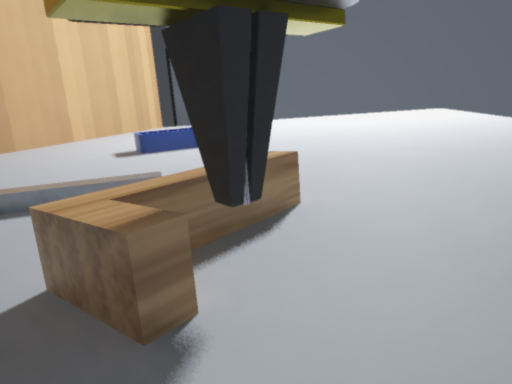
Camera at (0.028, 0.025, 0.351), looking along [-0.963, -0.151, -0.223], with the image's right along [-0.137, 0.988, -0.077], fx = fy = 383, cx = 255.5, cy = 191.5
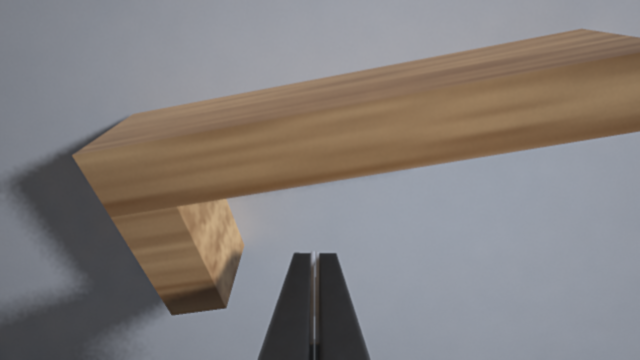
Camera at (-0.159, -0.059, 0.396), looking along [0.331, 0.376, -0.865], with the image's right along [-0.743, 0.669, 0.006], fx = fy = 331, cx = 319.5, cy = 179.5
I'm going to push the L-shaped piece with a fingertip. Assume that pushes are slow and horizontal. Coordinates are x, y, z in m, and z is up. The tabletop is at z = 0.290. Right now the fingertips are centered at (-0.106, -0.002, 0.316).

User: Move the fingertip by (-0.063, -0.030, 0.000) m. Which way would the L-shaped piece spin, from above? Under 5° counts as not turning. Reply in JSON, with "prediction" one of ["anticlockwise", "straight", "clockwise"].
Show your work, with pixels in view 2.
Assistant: The push goes from (315, 263) to (430, 56).
In view 2, it goes mostly up.
The center of mass is at (310, 150). Projected to the push's height, it's at (309, 166).
The push's line passes right of the center of mass.
Pushing up, right of the center of mass, turns it counterclockwise.
Answer: {"prediction": "anticlockwise"}

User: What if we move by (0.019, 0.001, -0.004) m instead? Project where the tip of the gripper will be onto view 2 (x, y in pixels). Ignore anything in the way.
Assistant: (277, 282)

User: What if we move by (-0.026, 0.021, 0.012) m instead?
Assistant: (428, 286)

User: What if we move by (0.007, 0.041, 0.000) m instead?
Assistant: (373, 331)

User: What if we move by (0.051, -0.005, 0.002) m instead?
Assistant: (203, 330)
